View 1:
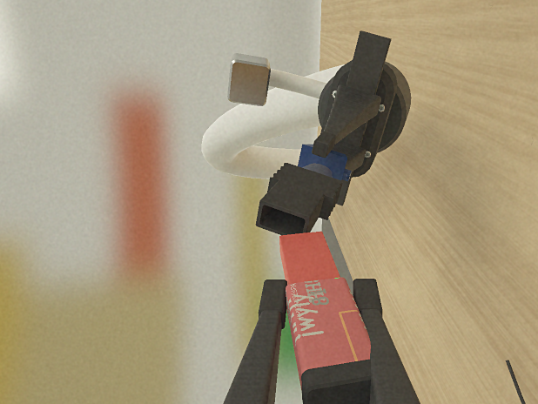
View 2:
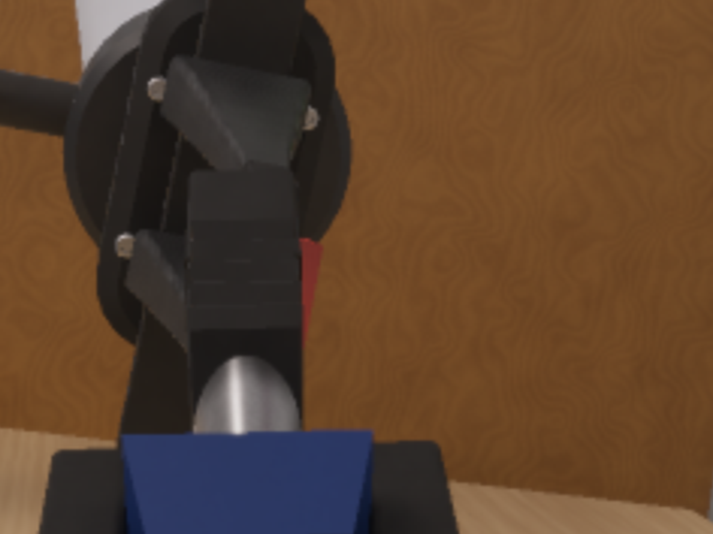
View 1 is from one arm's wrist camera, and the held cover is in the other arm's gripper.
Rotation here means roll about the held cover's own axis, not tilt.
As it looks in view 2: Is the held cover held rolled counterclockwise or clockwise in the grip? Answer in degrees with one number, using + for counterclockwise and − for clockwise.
0
